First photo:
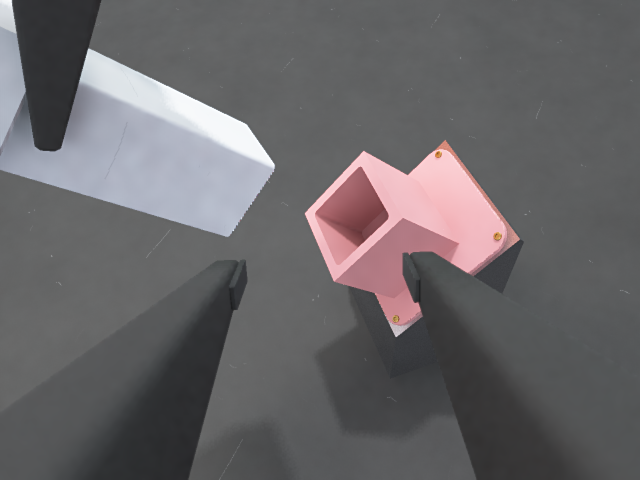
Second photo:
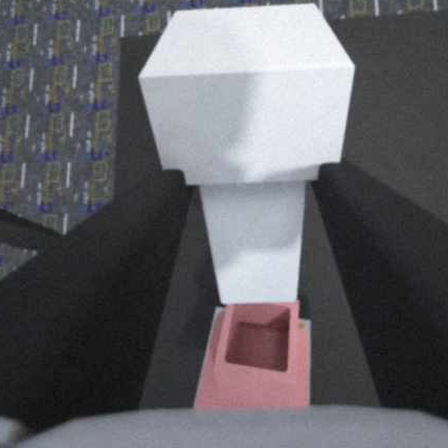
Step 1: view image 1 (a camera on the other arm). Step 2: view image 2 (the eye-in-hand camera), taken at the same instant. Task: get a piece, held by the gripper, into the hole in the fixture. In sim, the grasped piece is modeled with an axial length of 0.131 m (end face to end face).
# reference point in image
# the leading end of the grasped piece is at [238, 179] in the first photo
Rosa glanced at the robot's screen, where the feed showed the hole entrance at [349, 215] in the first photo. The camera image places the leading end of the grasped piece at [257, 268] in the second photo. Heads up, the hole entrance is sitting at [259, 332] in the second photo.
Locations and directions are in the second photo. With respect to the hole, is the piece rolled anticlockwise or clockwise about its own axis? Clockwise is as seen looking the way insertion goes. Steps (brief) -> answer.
Across its tip, its midline runs from [224, 269] to [290, 267]
Matched to the hole, that would run from [225, 264] to [290, 272]
So it's rolled about 10° anticlockwise
So: Anticlockwise

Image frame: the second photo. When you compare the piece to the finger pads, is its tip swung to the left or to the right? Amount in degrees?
0 deg

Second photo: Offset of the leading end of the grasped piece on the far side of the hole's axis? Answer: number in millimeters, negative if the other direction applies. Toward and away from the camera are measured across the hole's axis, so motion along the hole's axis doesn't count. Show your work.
The second photo: tip at [257, 268], hole at [259, 332]
The first photo: tip at [238, 179], hole at [349, 215]
Let g be the gap along the axis, d the offset away from the second photo's camera, and s the offset to the right in the second photo
s ≈ 0.9 mm
In the second photo it looks 30.0 mm out along the axis: 0.38 g + 0.93 d = 30.0
In the first photo it looks 50.5 mm out along the axis: 0.72 g + 0.24 d + 0.65 s = 50.5
Solving: g = 67.8 mm, d = 4.6 mm
So: 4.6
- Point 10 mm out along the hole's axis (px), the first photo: [335, 209]
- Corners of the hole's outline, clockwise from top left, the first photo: [360, 164], [390, 217], [337, 267], [313, 213]
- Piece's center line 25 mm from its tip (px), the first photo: [188, 160]
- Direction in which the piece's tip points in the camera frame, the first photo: [0.71, 0.24, 0.66]
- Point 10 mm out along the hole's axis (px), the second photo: [258, 325]
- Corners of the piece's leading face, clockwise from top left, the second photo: [225, 241], [286, 239], [294, 300], [222, 302]
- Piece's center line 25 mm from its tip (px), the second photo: [255, 240]
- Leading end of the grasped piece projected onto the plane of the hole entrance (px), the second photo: [260, 325]
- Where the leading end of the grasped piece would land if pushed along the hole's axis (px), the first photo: [342, 221]
